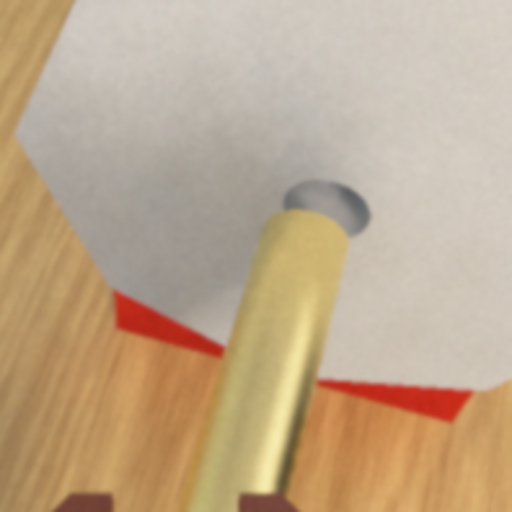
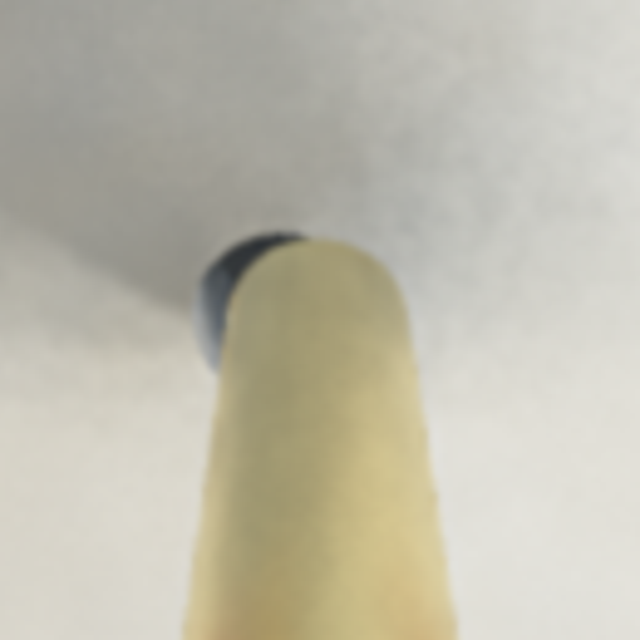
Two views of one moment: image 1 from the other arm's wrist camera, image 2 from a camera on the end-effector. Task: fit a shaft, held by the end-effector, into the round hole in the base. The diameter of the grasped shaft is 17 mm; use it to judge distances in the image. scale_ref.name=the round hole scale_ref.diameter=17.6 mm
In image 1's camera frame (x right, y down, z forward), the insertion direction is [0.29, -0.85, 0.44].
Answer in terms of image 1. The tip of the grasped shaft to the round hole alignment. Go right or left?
right

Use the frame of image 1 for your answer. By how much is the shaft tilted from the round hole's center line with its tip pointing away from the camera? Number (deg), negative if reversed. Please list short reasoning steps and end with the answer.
If it were straight, the shaft would be seen about 53° from end-on
It's seen about 52° from end-on
Its rear end leans 53 - 52 = 1° closer to the camera, so its tip points farther from the camera
Answer: +1

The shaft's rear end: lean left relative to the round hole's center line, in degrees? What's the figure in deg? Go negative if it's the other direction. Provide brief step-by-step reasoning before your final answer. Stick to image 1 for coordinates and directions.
Tip at (304, 239)
50 mm back along its center line: (241, 474)
If it were straight, that would be at (236, 473)
The difference has a component of 5.9 px right
At about 6.03 px/mm, that's 5.9 / 6.03 = 1.0 mm
Its rear end leans asin(1.0 / 50) = 1° that way, so its tip points left
Answer: -1

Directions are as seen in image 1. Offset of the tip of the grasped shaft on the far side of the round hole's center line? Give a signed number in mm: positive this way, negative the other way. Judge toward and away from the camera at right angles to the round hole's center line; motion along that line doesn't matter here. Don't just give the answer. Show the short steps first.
Image 1: tip at (304, 239), round hole at (326, 211)
Image 2: tip at (318, 328), round hole at (281, 319)
Let g be the gap along the axis, d the offset away from image 1's camera, and s the offset to the right in image 1
s ≈ -2.4 mm
In image 1 it looks 6.2 mm out along the axis: 0.77 g + 0.63 d + 0.01 s = 6.2
In image 2 it looks 3.5 mm across the axis (right is positive): -1.0 d + 0.1 s = 3.5
Solving: g = 11.1 mm, d = -3.7 mm
Answer: -3.7
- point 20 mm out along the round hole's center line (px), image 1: (303, 291)
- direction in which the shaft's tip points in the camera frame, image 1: [0.27, -0.86, 0.44]
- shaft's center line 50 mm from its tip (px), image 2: (319, 560)
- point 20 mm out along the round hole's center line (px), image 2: (276, 385)
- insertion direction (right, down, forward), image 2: [0.00, -0.38, 0.92]
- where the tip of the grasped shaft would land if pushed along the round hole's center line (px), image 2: (318, 294)
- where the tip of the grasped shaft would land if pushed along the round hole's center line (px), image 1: (317, 195)

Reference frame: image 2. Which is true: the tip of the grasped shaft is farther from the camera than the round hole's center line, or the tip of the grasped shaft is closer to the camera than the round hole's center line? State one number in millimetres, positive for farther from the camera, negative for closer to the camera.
-2.7
